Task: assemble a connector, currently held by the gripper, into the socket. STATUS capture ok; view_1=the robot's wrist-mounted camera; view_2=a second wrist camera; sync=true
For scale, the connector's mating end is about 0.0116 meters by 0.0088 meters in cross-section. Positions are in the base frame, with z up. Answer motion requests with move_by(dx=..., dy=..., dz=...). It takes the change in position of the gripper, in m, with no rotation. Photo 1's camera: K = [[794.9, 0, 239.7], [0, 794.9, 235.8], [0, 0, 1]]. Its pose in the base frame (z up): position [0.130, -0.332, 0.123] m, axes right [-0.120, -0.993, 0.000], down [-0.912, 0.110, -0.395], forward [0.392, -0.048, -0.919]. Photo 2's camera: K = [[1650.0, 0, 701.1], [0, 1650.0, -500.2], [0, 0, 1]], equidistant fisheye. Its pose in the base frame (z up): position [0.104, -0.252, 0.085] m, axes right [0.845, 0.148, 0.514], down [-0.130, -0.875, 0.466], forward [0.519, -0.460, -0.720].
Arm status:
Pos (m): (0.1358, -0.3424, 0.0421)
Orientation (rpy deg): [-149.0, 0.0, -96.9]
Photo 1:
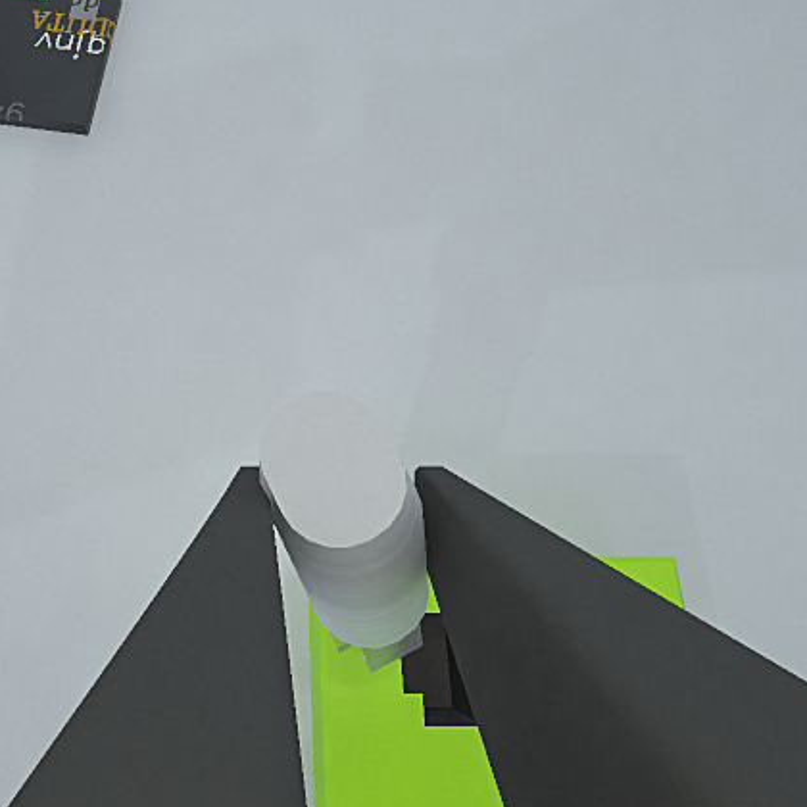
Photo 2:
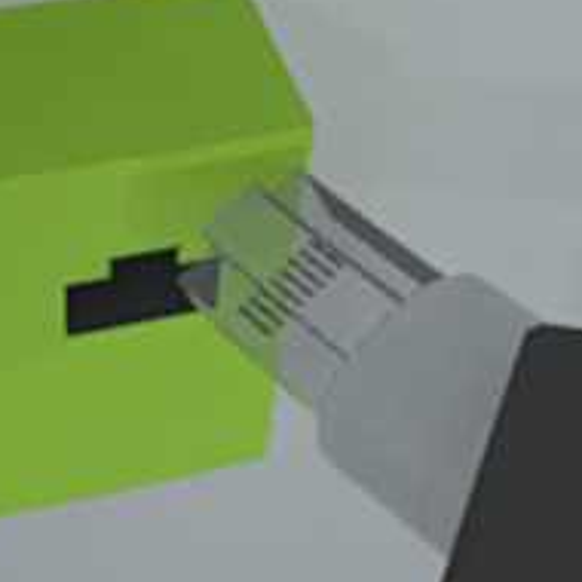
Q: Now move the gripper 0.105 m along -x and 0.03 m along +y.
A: move_by(dx=-0.1050, dy=0.0300, dz=0.0000)
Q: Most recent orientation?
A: [-149.0, 0.0, -96.9]
